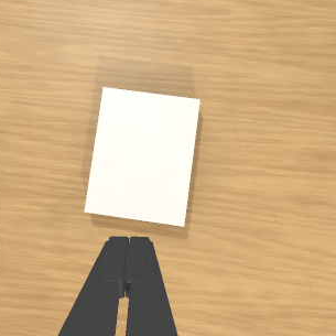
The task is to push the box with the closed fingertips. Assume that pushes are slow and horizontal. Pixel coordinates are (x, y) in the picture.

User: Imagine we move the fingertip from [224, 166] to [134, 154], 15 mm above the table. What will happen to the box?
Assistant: It slides along with almost no turn.

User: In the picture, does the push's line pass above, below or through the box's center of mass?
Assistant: Through it

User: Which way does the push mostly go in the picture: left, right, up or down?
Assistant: left
